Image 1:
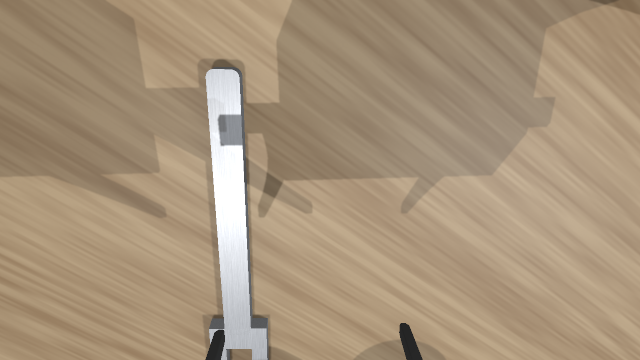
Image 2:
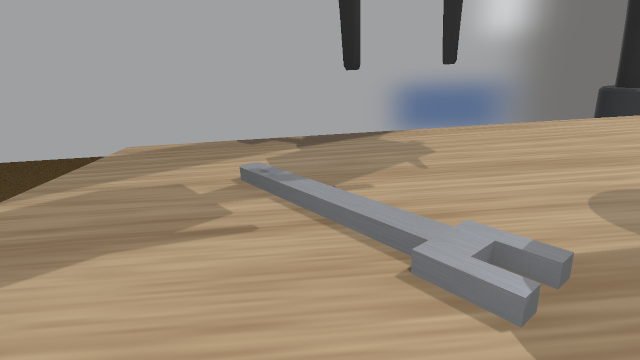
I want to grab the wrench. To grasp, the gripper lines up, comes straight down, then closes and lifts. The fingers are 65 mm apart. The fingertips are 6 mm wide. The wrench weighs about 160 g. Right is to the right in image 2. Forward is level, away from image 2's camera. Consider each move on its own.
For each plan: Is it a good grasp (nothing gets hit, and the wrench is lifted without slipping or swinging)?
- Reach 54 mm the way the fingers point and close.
No
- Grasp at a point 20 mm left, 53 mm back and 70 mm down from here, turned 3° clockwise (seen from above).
No
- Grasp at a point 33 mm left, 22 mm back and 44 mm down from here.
No
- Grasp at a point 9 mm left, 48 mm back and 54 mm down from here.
Yes
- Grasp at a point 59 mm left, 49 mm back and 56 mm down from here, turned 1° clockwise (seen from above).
No
